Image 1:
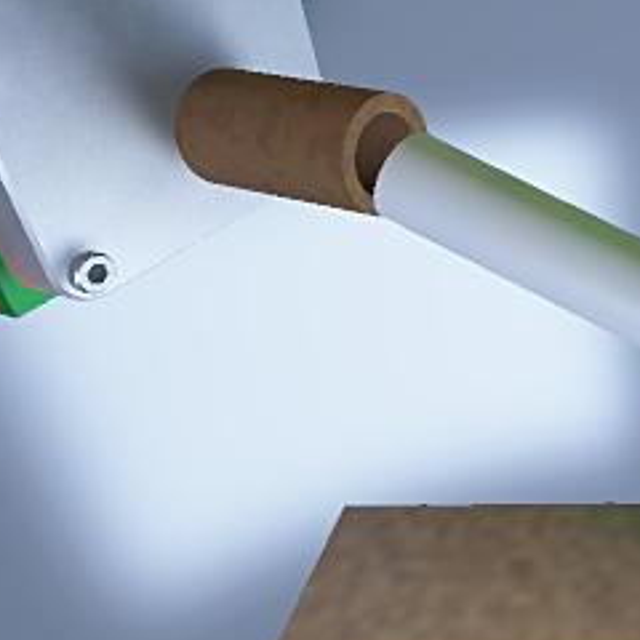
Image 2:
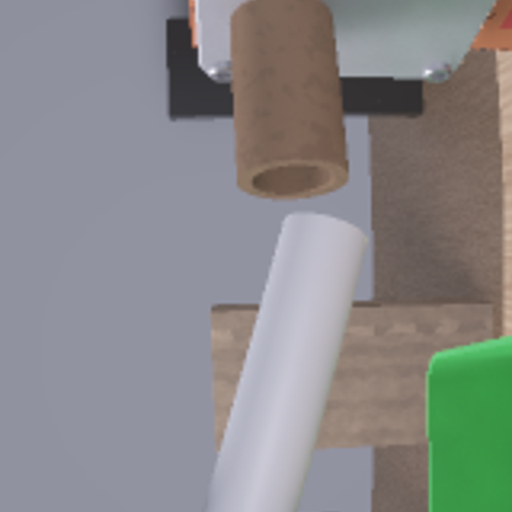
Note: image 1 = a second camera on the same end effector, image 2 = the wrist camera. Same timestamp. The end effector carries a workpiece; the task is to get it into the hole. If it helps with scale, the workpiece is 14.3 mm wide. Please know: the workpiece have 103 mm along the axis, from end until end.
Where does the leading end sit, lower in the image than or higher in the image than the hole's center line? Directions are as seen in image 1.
lower
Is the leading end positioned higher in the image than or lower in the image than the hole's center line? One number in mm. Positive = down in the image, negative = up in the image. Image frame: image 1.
3
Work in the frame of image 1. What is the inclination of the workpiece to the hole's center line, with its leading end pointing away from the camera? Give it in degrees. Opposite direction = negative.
-9
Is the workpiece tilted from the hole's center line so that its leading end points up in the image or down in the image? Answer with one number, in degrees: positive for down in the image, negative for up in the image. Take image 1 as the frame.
-15
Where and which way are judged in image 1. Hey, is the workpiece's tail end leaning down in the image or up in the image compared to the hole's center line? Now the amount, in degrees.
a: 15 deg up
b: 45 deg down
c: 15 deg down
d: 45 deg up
c
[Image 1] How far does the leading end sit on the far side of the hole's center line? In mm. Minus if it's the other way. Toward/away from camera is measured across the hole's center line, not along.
-12
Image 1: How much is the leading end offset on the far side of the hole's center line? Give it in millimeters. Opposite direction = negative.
-12
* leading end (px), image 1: x=405, y=175
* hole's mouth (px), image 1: x=388, y=155
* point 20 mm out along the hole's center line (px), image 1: x=489, y=173
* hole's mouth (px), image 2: x=293, y=180
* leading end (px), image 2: x=326, y=230
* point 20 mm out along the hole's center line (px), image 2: x=299, y=285
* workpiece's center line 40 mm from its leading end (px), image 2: x=263, y=465
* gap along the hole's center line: 13 mm
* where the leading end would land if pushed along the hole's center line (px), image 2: x=320, y=157
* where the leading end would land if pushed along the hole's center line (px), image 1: x=335, y=162
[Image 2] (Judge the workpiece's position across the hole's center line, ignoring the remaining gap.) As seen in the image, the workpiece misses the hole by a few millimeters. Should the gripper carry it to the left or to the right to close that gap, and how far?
To the left, 5 mm
